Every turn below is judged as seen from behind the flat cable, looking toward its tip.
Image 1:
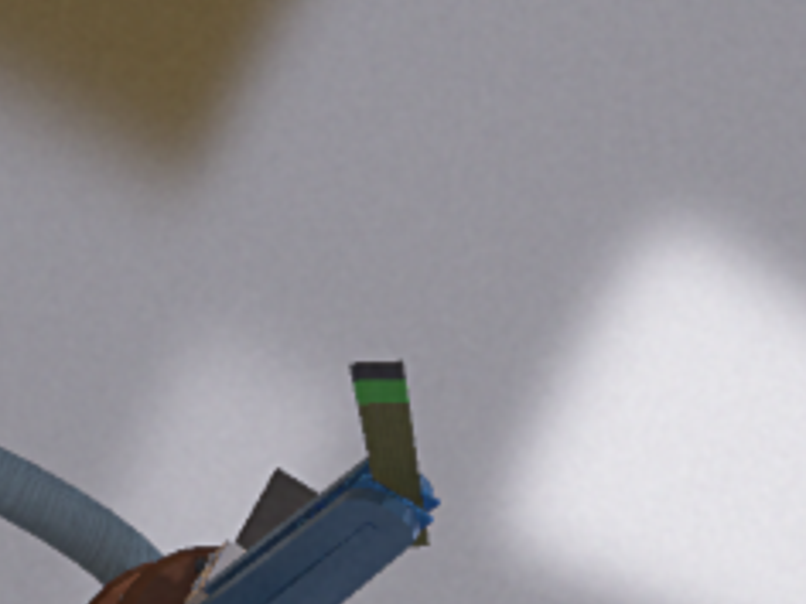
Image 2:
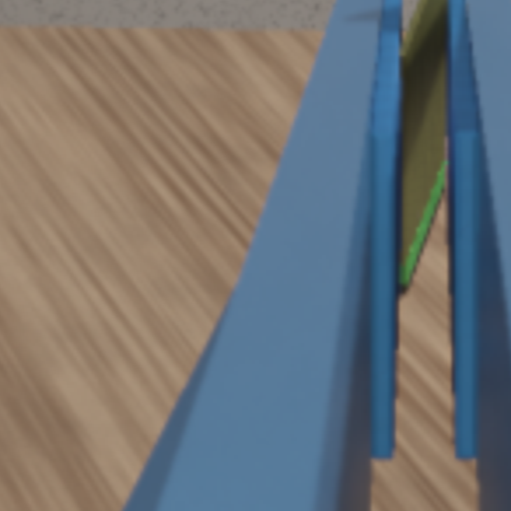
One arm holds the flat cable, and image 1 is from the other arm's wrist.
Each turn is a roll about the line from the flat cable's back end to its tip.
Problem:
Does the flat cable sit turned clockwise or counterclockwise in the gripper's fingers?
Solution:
clockwise

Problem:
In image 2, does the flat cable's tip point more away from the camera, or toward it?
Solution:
away

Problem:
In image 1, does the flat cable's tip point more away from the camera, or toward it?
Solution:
toward
